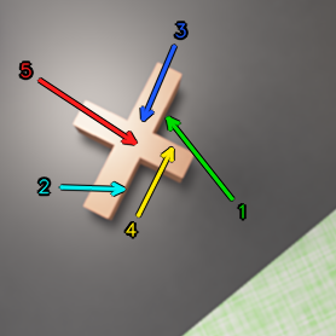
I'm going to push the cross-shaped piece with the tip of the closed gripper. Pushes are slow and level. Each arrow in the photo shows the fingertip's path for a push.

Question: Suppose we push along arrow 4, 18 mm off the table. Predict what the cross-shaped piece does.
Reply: It slides, and turns counterclockwise by about 25° (seen from above).
